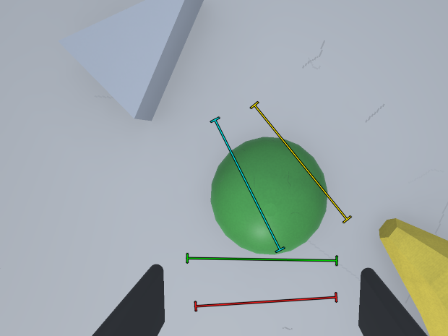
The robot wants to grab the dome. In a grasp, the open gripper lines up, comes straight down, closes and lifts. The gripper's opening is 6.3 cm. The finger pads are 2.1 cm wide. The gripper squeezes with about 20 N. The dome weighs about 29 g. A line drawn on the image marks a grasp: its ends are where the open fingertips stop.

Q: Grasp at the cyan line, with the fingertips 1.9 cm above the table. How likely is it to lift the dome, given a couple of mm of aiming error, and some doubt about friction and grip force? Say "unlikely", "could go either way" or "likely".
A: unlikely
